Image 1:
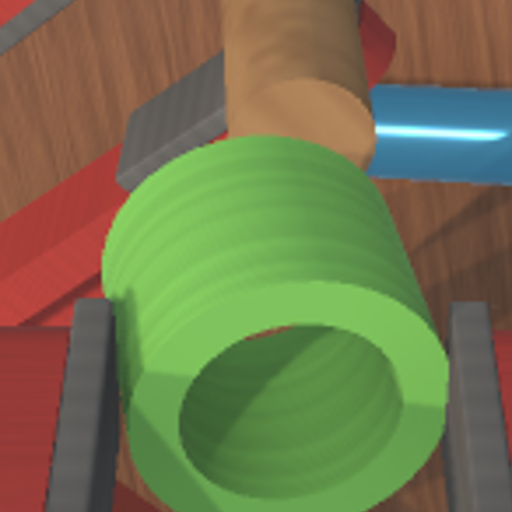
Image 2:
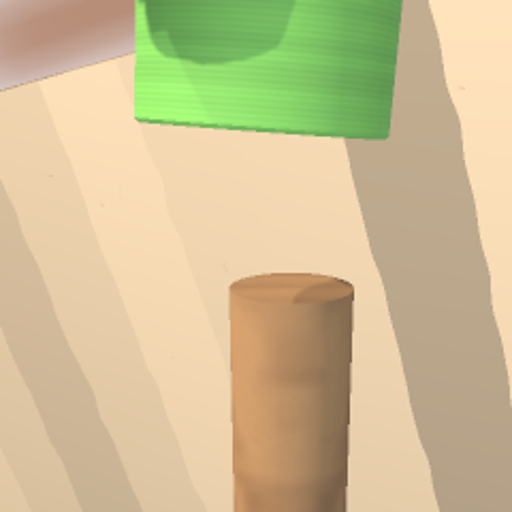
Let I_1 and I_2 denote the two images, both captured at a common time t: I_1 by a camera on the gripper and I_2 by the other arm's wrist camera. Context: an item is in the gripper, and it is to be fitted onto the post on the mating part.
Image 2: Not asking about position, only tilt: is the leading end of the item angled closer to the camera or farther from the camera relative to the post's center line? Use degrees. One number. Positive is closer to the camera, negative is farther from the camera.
6
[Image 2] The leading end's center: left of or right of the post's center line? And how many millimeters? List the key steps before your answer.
Leading end at (262, 131), post at (291, 287)
Gap along the axis ≈ 13.0 mm
Pushed straight on, it lands at (263, 298)
Its miss has a component of 28.5 px left
Scale that way ≈ 11.82 px/mm
Offset = 28.5 / 11.82 = 2.4 mm
Answer: 2.4 mm left
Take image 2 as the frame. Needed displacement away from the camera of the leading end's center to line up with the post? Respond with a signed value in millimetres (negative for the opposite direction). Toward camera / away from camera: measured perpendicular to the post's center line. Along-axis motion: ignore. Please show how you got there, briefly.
Image 2: leading end at (262, 131), post at (291, 287)
Image 1: leading end at (249, 259), post at (302, 143)
Let g be the gap along the axis, d the offset away from image 2's camera, and s the offset to the right in image 2
s ≈ -2.4 mm
In image 2 it looks 11.7 mm out along the axis: 0.97 g + 0.24 d = 11.7
In image 1 it looks -4.3 mm across the axis (right is positive): 0.8 d + 0.59 s = -4.3
Solving: g = 13.0 mm, d = -3.6 mm
Answer: 3.6
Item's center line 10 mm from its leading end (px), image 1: (274, 352)
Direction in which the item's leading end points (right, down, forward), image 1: [-0.18, -0.59, 0.79]
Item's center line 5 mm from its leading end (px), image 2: (266, 59)
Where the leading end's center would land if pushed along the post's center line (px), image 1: (242, 151)
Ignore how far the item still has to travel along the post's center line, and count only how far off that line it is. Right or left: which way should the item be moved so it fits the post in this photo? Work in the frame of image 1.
right
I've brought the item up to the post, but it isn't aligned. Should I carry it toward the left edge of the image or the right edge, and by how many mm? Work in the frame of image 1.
The right edge, 4.3 mm
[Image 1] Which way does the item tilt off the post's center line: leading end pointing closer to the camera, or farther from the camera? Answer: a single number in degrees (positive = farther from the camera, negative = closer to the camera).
1
